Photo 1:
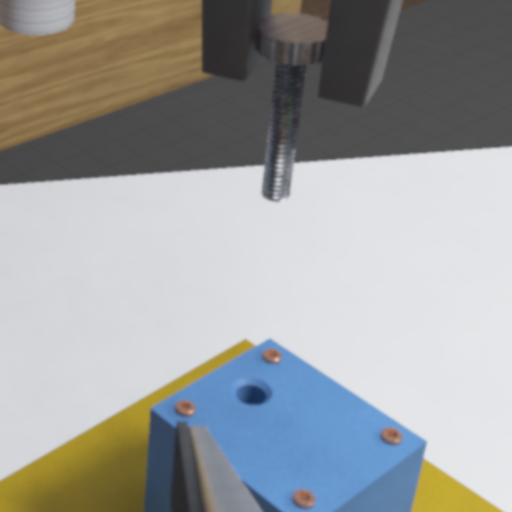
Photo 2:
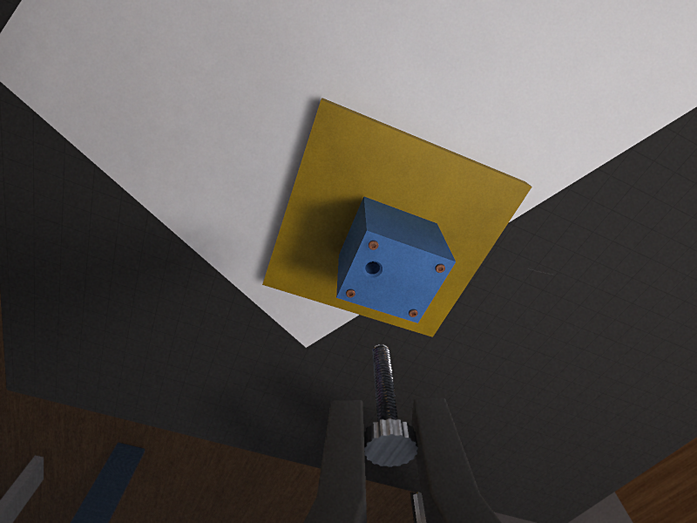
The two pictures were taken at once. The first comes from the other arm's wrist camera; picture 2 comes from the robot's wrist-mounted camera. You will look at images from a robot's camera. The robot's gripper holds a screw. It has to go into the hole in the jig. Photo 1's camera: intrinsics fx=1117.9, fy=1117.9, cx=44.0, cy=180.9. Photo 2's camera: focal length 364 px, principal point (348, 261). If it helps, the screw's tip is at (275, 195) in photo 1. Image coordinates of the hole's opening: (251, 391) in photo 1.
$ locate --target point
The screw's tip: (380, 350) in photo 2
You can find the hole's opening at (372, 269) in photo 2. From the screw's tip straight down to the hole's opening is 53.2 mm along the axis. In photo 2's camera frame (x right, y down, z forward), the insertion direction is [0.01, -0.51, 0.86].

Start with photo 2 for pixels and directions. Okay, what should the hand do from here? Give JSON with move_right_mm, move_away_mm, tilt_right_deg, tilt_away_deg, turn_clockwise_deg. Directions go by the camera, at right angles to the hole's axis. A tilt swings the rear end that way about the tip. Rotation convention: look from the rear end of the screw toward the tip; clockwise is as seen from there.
{"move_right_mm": -0.1, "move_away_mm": -0.5, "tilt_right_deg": 0, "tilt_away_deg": 0, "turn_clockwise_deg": 0}

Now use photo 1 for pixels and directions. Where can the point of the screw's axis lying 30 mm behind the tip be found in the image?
(291, 61)

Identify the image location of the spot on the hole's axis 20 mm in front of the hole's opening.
(259, 322)

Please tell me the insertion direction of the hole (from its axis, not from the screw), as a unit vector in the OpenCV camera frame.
[0.00, 0.86, 0.52]

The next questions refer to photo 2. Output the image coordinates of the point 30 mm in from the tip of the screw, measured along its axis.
(388, 427)

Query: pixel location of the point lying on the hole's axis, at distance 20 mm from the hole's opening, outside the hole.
(375, 293)

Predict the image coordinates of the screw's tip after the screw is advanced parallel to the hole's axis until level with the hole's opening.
(372, 270)

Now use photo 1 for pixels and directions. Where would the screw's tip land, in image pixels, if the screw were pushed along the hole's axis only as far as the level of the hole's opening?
(251, 392)
